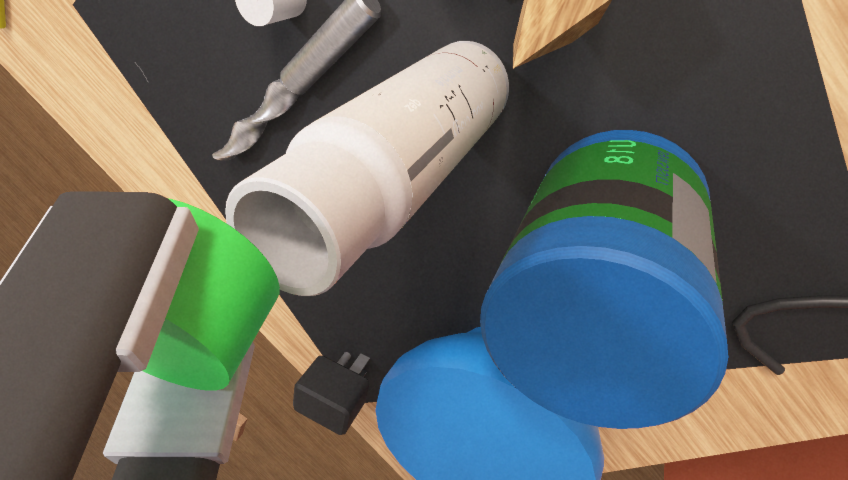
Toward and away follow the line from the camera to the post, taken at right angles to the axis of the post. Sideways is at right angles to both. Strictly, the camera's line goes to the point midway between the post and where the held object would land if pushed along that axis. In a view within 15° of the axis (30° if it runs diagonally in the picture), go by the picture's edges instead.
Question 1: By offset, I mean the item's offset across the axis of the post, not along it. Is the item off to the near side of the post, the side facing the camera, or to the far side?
far
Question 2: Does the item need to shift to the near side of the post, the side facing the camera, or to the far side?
near
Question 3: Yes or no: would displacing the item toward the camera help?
Yes
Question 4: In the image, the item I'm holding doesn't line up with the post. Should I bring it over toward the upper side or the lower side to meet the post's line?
lower
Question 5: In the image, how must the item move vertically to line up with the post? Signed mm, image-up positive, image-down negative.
-7 mm
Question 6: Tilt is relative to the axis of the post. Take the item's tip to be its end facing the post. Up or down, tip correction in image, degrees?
Down 16°
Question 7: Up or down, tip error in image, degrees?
Up 16°
